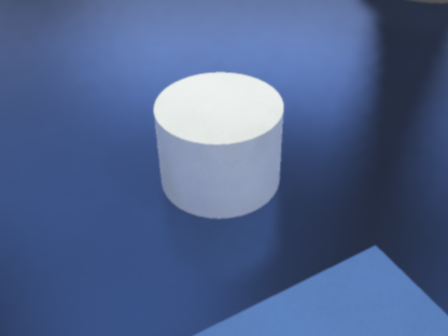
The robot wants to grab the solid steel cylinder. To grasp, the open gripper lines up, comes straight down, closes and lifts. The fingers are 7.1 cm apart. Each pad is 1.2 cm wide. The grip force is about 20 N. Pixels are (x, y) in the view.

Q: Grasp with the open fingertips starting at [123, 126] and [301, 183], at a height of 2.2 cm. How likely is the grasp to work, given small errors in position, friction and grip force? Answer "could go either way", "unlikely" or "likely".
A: could go either way
